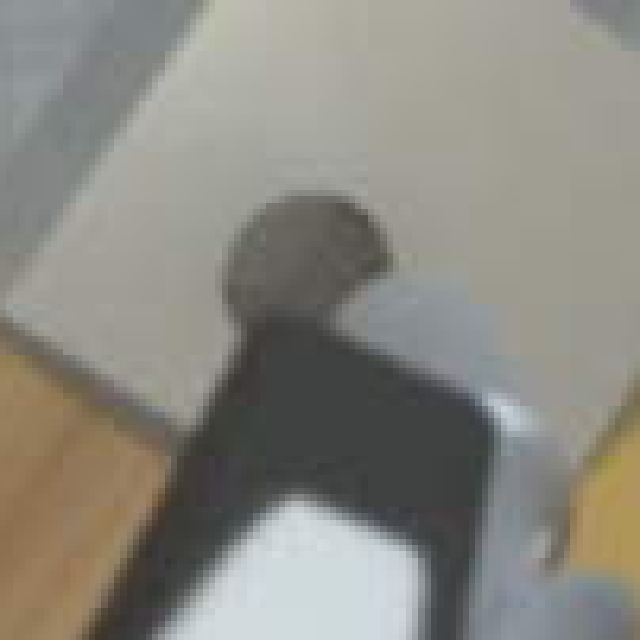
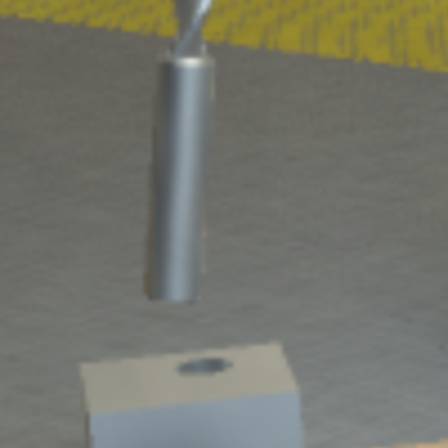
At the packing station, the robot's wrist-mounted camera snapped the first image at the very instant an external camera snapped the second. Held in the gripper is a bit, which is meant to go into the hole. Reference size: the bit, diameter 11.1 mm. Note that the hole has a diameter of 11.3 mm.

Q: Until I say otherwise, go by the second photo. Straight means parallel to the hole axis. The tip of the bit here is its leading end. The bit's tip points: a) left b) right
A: a

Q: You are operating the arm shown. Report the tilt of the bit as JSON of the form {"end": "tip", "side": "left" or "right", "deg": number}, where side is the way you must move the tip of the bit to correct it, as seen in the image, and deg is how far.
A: {"end": "tip", "side": "right", "deg": 8}

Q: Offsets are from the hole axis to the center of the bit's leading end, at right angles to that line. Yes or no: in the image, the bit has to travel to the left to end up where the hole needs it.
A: No

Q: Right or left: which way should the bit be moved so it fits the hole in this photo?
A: right

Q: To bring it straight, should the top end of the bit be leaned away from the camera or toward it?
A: Lean it 2 degrees toward the camera.

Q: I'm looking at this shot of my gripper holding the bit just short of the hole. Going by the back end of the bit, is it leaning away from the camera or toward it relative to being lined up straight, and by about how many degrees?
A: Away from the camera, 2°
